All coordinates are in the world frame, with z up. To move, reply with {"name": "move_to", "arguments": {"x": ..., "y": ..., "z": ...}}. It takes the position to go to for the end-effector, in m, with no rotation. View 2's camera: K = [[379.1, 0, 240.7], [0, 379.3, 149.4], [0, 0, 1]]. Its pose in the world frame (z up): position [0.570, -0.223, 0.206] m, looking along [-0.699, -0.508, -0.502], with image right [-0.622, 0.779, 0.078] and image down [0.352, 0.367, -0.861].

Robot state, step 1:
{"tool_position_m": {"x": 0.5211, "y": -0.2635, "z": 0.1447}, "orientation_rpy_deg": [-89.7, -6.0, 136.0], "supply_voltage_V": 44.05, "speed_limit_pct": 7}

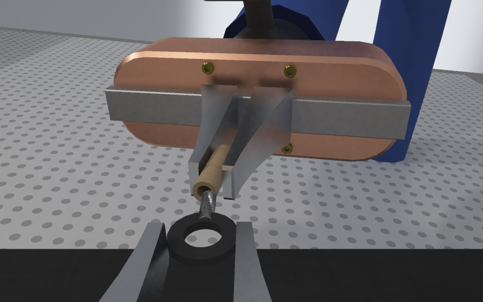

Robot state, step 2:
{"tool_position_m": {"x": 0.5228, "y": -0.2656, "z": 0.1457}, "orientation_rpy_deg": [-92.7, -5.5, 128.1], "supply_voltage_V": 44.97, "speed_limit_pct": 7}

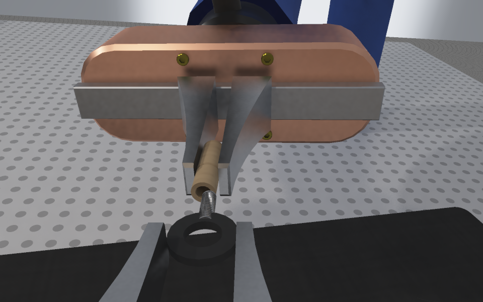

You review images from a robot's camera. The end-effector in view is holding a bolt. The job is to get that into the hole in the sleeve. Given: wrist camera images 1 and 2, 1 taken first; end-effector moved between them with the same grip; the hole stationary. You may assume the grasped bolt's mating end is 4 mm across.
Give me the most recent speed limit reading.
7%

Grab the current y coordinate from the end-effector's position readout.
-0.2656 m

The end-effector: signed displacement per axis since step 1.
{"x": 0.0017, "y": -0.0021, "z": 0.0010}
